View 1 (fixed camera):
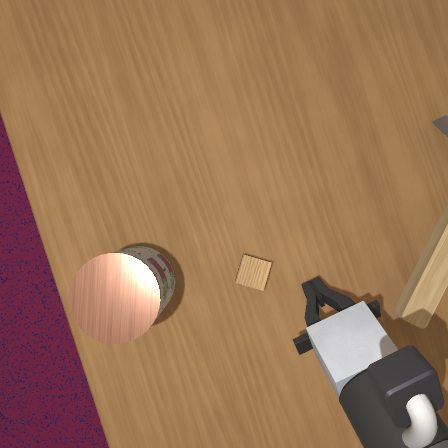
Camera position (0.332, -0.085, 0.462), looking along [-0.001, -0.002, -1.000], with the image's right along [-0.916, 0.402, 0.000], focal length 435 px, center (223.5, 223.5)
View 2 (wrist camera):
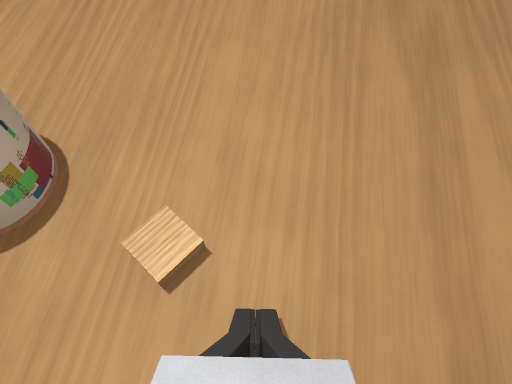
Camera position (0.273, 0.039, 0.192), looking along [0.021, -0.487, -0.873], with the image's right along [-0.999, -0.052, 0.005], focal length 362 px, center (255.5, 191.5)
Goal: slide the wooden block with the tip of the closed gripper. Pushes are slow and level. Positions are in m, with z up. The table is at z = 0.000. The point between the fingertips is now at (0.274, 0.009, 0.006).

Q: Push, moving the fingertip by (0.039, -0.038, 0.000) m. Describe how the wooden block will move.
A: It slides, and turns counterclockwise by about 25° (seen from above).
